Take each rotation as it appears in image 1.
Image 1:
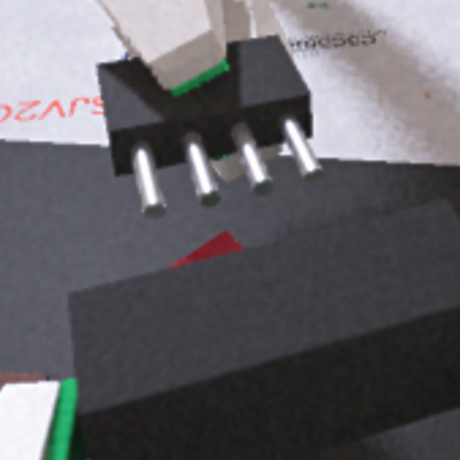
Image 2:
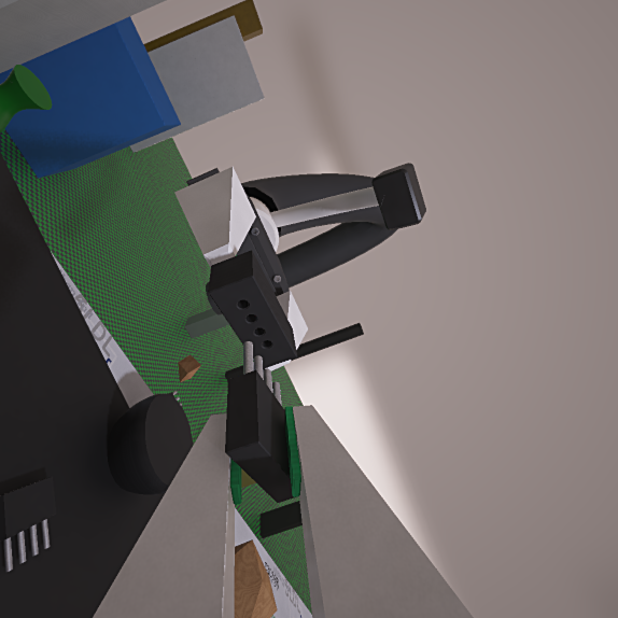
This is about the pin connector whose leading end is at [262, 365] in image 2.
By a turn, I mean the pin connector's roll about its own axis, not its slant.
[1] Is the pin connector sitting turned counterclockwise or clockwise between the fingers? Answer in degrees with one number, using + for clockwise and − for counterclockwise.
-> 22.0

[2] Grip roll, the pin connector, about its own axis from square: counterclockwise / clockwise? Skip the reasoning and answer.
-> clockwise
